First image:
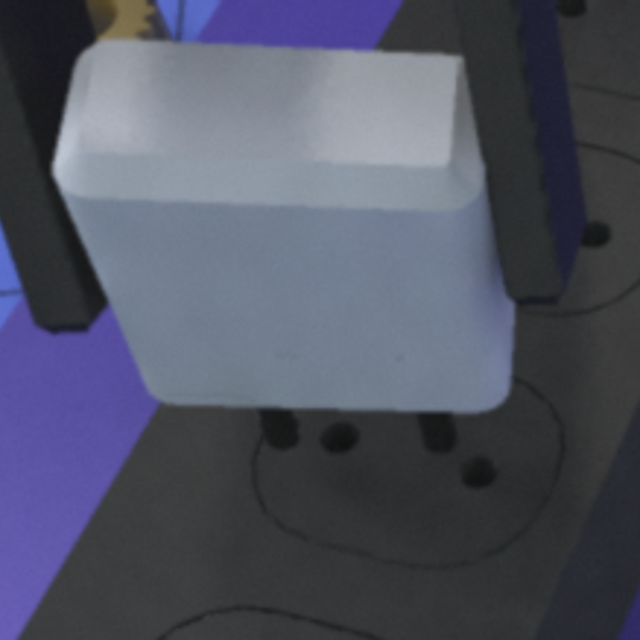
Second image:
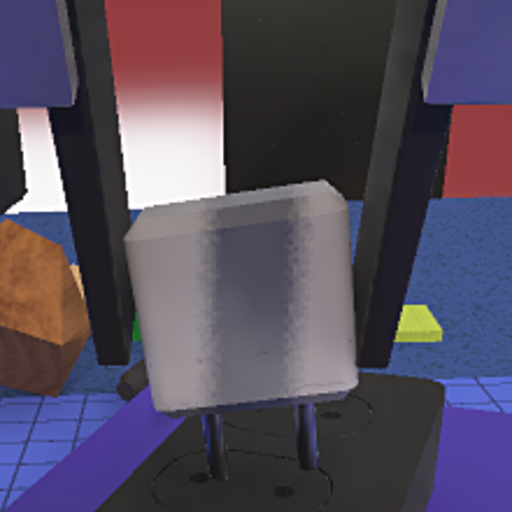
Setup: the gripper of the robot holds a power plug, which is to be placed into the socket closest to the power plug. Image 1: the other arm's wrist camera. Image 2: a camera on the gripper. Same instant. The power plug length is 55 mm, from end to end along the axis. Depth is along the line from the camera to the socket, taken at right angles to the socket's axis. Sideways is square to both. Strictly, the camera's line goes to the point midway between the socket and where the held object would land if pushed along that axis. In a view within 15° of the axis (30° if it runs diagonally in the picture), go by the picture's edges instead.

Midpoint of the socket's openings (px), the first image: [408, 454]
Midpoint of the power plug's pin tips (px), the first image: [362, 440]
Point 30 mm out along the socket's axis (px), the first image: [343, 292]
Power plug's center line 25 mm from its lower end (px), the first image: [327, 309]
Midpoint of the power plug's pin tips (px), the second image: [264, 472]
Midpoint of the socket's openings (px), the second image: [241, 484]
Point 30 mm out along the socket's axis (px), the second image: [239, 351]
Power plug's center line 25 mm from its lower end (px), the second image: [251, 360]
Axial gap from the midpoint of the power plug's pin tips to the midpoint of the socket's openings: 3.2 mm
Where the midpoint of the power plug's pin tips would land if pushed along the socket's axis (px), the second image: [264, 485]
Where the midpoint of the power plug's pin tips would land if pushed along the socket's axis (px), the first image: [369, 455]

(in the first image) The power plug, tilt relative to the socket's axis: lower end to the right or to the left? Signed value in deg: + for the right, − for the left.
-5.2

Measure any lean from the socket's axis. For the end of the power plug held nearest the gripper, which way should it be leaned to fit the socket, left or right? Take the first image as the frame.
left

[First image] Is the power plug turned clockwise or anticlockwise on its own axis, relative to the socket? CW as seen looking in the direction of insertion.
Anticlockwise

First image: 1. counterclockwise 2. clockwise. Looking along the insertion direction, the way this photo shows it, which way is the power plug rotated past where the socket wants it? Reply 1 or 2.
1

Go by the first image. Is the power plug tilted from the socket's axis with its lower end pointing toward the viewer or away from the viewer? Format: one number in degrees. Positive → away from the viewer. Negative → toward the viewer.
3.8

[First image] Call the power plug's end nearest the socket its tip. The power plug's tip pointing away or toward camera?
away

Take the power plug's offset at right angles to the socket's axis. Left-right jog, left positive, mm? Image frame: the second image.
5.0 mm

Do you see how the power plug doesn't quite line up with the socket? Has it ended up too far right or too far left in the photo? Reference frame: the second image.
It's ended up too far right.
